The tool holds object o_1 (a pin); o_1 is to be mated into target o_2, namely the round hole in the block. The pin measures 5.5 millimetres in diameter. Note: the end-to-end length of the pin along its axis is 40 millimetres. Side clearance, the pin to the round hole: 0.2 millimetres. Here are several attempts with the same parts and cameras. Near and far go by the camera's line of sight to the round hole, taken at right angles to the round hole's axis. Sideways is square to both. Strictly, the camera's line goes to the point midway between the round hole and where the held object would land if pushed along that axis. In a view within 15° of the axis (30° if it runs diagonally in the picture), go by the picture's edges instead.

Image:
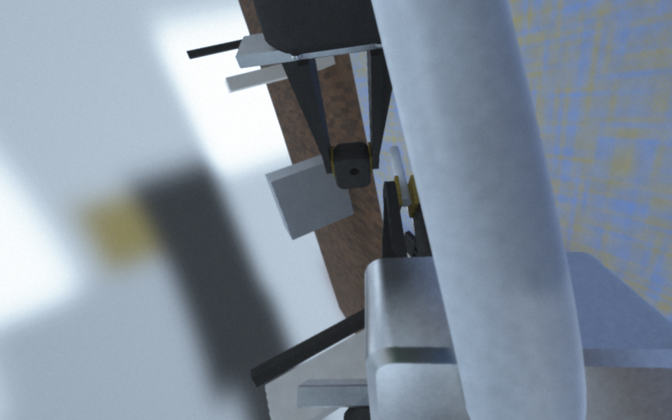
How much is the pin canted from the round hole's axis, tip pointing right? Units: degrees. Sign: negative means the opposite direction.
0
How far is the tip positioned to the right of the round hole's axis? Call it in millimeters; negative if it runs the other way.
+25
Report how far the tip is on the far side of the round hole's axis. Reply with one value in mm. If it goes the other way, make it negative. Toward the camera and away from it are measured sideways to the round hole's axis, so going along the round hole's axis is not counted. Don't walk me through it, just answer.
-18
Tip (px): x=393, y=149

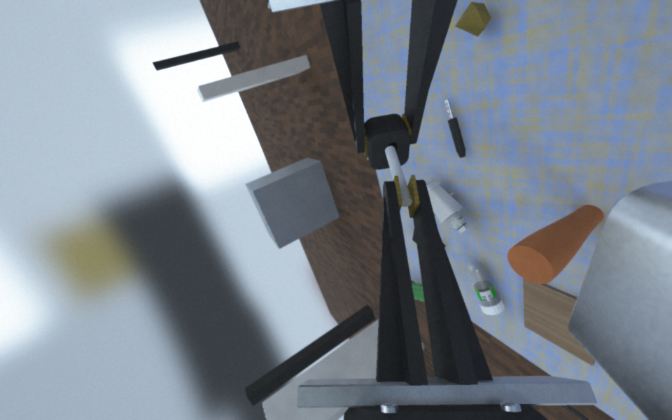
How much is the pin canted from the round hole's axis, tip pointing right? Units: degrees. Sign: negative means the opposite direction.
+3
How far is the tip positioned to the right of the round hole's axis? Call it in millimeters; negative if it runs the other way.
-2
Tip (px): x=390, y=150

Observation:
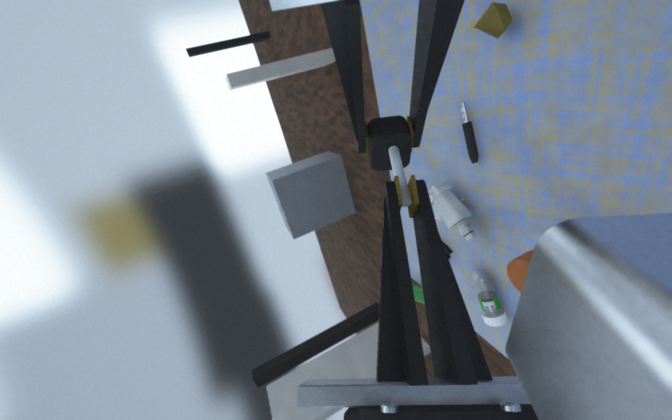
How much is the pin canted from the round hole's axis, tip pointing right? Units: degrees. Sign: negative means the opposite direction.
0
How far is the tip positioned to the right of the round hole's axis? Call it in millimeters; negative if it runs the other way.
0
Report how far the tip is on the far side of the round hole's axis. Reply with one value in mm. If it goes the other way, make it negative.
0
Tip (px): x=393, y=149

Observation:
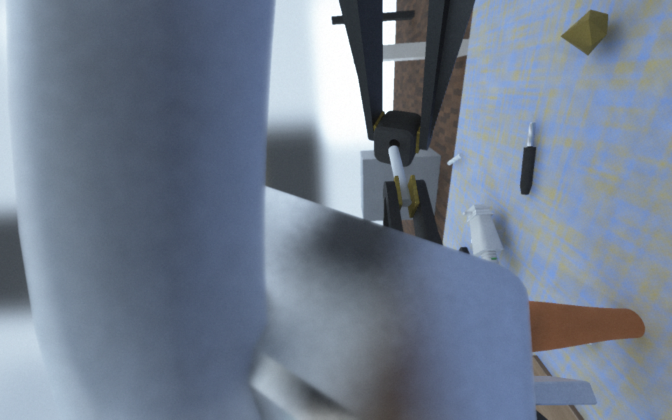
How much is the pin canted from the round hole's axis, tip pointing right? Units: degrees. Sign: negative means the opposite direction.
-25
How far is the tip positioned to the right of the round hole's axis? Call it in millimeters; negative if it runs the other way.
+1
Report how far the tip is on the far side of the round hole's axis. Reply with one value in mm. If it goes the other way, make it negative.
+1
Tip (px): x=393, y=149

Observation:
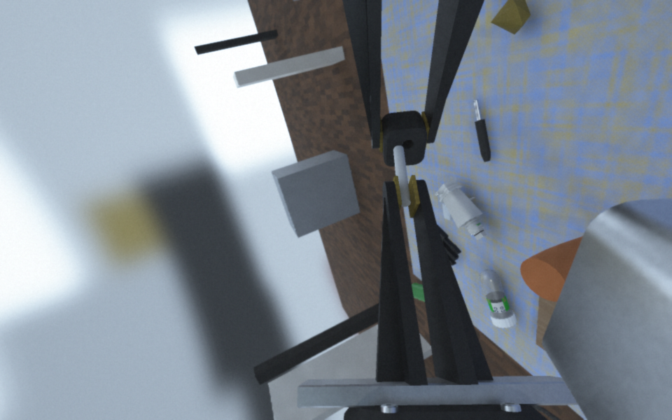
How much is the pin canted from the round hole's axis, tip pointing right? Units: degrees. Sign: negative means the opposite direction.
+3
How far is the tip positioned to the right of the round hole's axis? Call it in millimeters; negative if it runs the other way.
-5
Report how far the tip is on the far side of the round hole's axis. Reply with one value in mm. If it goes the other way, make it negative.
+1
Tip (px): x=398, y=149

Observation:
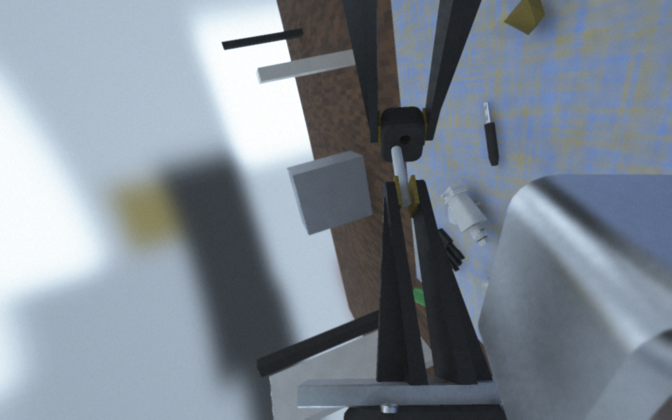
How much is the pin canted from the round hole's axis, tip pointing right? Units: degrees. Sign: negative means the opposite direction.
-3
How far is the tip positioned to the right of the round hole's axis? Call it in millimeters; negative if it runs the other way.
-5
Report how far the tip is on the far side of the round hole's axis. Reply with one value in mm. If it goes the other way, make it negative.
+4
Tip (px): x=396, y=150
